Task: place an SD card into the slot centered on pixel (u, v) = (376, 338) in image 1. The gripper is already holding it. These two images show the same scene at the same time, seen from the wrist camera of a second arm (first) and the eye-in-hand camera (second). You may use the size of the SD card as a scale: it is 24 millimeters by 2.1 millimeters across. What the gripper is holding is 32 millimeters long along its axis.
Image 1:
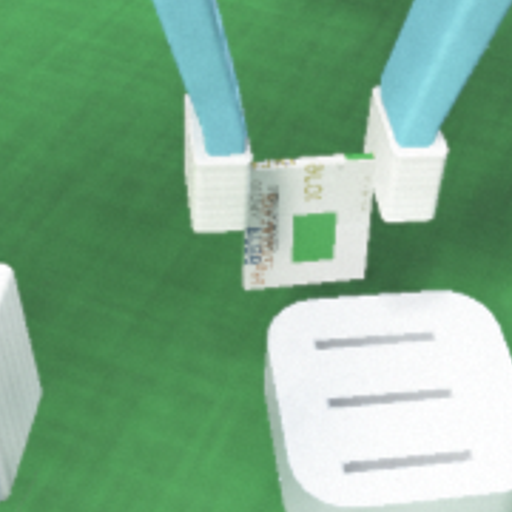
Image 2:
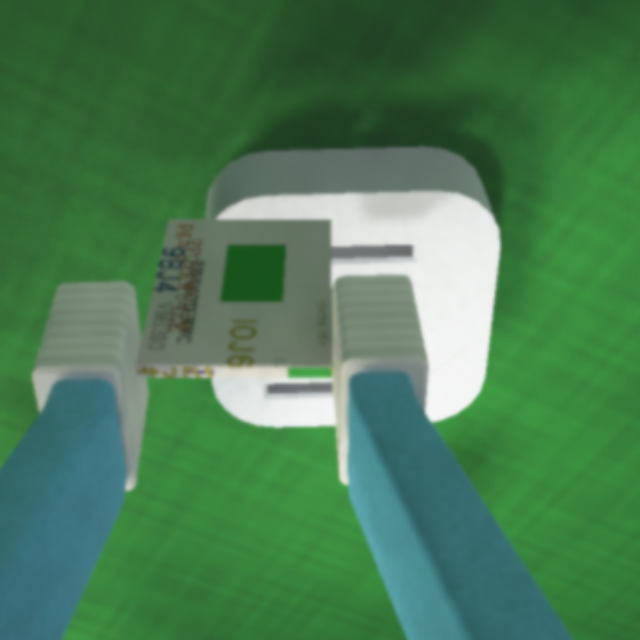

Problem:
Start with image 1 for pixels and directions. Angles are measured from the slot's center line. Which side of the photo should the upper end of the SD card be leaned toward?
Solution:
The right.
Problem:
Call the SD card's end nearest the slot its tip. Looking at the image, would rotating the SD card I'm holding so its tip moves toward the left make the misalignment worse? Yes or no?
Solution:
No
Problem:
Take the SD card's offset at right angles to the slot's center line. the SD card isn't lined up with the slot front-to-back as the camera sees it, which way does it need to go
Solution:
forward, toward the camera
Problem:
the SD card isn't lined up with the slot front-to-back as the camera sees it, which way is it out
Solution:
back, away from the camera
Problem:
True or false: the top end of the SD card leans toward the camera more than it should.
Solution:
True
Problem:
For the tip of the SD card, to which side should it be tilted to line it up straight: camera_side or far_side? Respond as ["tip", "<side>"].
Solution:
["tip", "camera_side"]
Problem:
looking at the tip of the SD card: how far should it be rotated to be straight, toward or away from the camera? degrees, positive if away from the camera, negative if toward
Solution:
-2°
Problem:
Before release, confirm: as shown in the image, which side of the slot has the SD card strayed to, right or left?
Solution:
Left
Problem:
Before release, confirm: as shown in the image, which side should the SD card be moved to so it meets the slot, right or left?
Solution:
Right
